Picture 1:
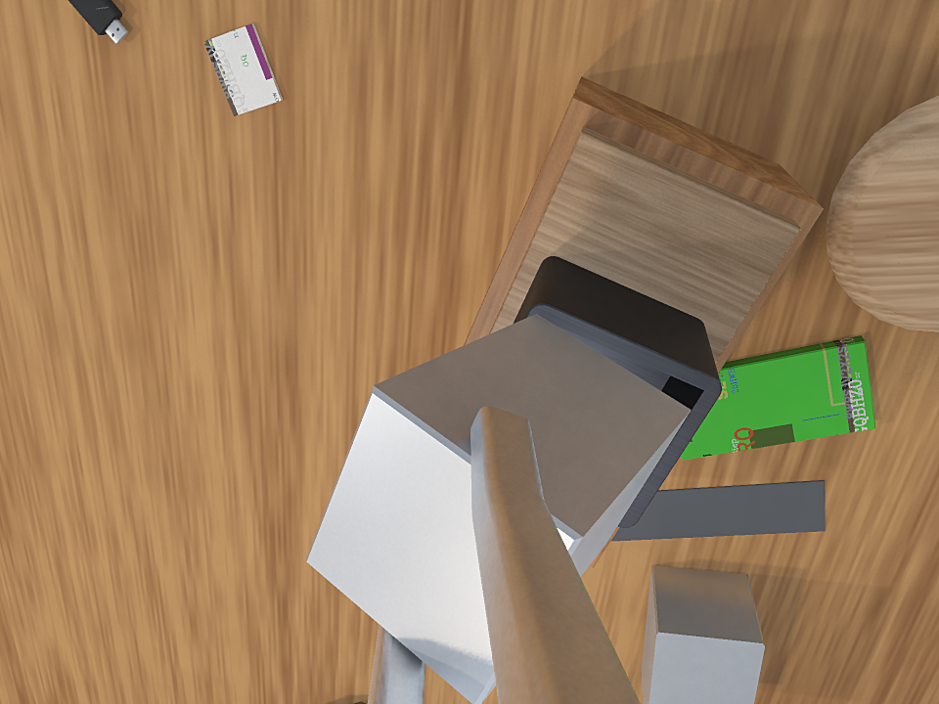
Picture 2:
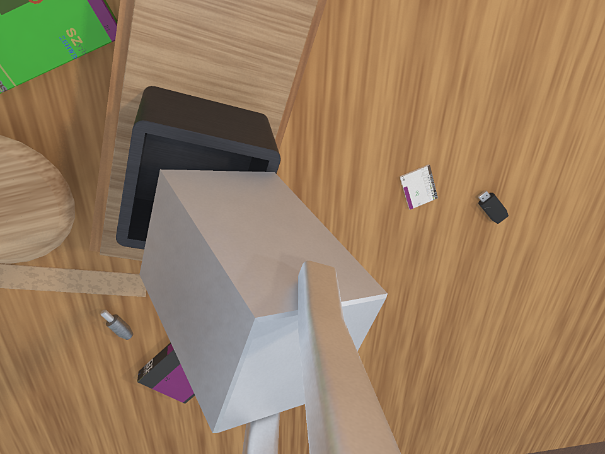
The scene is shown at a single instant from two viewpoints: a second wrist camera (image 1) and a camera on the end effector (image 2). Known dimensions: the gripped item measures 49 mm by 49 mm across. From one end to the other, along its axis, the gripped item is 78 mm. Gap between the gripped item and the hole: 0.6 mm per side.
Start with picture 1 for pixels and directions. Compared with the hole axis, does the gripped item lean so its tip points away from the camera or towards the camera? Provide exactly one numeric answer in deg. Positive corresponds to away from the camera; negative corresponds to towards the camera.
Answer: 9

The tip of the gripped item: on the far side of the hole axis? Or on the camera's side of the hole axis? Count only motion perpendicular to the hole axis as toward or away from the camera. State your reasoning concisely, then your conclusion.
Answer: Picture 1: tip at (573,429), hole at (585,423)
Picture 2: tip at (206,221), hole at (196,200)
Let g be the gap along the axis, d the offset away from picture 1's camera, and s the offset to the right in picture 1
s ≈ -3.4 mm
In picture 1 it looks 1.9 mm out along the axis: 0.5 g + 0.86 d + 0.01 s = 1.9
In picture 2 it looks 8.6 mm out along the axis: 0.5 g - 0.86 d + 0.15 s = 8.6
Solving: g = 11.0 mm, d = -4.2 mm
Final answer: camera's side

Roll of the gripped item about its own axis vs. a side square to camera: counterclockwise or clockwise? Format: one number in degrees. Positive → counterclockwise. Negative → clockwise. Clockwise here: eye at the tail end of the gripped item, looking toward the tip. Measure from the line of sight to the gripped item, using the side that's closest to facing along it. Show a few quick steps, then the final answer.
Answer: Across its tip, its midline runs from (506,384) to (644,477)
Square to the camera, that would run from (520,366) to (628,494)
So it's rolled about 19° counterclockwise
Final answer: 19
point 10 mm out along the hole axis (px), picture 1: (584,440)
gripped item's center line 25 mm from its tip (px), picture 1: (536,459)
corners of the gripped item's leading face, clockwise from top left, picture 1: (539,317), (687,409), (606,537), (477,445)
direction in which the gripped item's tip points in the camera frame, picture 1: [0.50, -0.23, 0.84]
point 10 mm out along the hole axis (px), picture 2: (196,212)
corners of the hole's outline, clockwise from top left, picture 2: (145,132), (269,160), (239,256), (127,238)
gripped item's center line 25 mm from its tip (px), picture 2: (232,258)
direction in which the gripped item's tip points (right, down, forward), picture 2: [-0.51, -0.58, 0.64]
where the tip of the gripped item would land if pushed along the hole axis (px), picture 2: (206,207)
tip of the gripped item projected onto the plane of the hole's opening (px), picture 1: (575,410)
